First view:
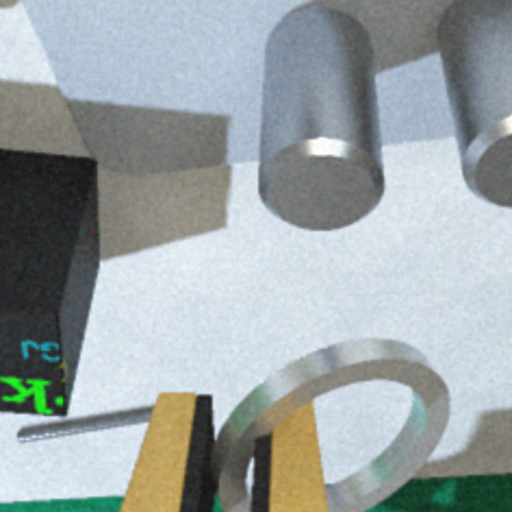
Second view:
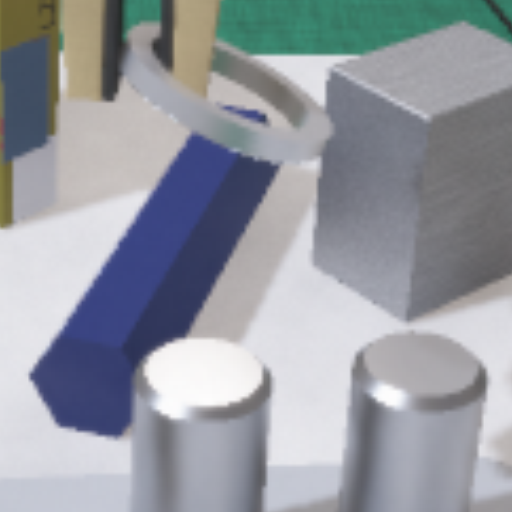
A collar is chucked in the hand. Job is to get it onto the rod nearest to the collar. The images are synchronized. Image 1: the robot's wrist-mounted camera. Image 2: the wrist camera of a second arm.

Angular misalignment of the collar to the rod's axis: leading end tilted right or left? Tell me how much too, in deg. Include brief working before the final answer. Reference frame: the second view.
Leading end at (219, 104)
10 mm back along its center line: (246, 50)
If it were straight, that would be at (223, 47)
The difference has a component of 24.0 px right
At about 6.32 px/mm, that's 24.0 / 6.32 = 3.8 mm
Its back end leans asin(3.8 / 10) = 22° that way, so its leading end points left
Final answer: Left, 22 degrees
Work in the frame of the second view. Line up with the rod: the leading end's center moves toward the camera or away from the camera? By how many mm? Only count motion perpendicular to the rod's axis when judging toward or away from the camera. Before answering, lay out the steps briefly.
The second view: leading end at (219, 104), rod at (204, 371)
The first view: leading end at (327, 429), rod at (321, 194)
Let g be the gap along the axis, d the offset away from the second view's camera, and s the offset to the right in the second view
s ≈ 0.1 mm
In the second view it looks 42.8 mm out along the axis: 0.82 g + 0.57 d = 42.8
In the first view it looks 34.2 mm out along the axis: 0.7 g - 0.71 d + 0.02 s = 34.2
Solving: g = 50.8 mm, d = 2.0 mm
Final answer: Toward, 2.0 mm
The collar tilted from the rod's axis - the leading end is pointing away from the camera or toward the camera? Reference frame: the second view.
Toward
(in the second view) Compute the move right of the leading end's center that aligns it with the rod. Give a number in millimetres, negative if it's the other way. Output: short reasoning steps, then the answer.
Leading end at (219, 104), rod at (204, 371)
Gap along the axis ≈ 50.7 mm
Pushed straight on, it lands at (205, 364)
Its miss has a component of 0.6 px right
Scale that way ≈ 5.77 px/mm
Offset = 0.6 / 5.77 = 0.1 mm
Final answer: -0.1
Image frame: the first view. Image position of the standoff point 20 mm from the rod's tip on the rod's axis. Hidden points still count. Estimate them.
(323, 276)
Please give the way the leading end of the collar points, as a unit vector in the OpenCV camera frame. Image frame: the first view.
[-0.38, -0.56, 0.74]
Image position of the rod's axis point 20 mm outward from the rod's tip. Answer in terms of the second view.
(209, 272)
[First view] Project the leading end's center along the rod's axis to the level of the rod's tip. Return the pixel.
(322, 186)
